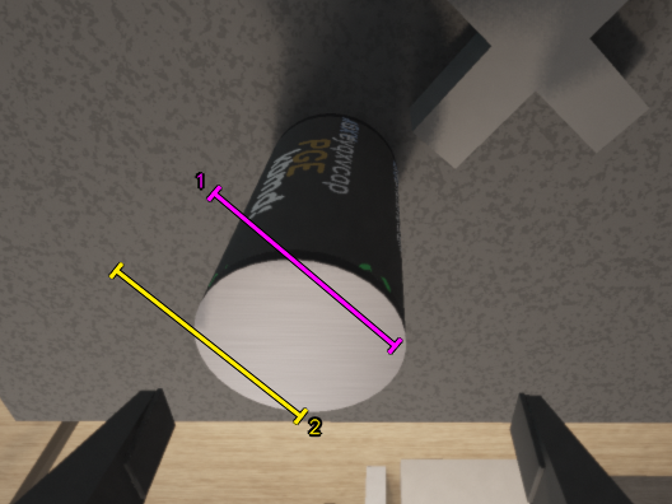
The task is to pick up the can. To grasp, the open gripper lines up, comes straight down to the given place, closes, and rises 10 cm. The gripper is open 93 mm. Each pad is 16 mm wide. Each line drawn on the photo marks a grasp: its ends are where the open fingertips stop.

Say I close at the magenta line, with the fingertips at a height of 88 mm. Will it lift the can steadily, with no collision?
Yes.
